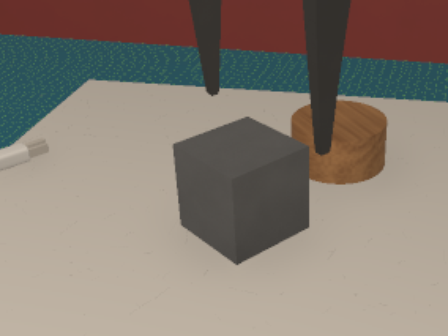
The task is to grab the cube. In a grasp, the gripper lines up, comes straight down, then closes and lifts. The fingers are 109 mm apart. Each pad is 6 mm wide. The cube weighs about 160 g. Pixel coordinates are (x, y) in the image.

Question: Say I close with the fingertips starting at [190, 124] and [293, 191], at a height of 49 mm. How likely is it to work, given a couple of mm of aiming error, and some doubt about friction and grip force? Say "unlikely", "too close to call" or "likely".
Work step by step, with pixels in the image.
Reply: Way in: clear.
The fingers overlap it by 8 mm from their tips.
Width at the pads: 56 mm
Once gripped, the pads press on it head-on.
Weight: about 160 g
Center of mass: [242, 186], 1 mm horizontally from the middle of where it's gripped
The pads can hold that.
Answer: likely
